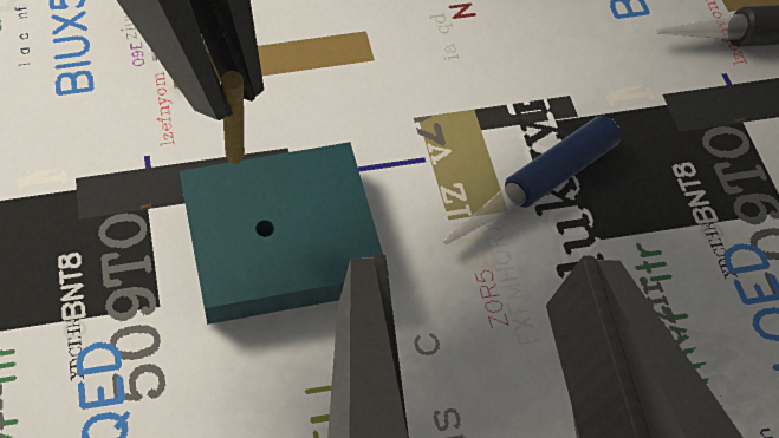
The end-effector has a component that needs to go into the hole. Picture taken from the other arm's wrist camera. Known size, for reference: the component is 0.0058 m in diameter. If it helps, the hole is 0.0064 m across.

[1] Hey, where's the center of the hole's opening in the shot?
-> (264, 228)

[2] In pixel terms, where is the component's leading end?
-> (234, 158)

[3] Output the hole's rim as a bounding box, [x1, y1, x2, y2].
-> [255, 220, 274, 237]

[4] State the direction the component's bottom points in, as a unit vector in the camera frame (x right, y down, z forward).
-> [0.01, 0.37, 0.93]

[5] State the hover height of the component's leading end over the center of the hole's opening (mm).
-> 31.1 mm

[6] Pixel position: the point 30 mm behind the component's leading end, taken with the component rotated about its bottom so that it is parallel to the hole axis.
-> (232, 97)

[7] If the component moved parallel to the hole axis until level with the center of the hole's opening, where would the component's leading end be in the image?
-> (236, 207)

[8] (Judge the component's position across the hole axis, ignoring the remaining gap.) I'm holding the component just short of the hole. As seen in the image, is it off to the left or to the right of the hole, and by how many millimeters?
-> To the left, 9.5 mm

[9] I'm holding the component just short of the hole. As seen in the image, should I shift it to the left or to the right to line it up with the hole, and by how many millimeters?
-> To the right, 9.5 mm

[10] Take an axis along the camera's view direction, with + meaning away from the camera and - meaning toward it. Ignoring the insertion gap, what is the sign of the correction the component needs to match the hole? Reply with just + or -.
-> -

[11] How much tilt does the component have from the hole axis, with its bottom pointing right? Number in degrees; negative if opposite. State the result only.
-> 0

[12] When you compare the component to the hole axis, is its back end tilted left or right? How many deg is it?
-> 0 degrees

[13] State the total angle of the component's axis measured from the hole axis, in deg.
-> 0 degrees
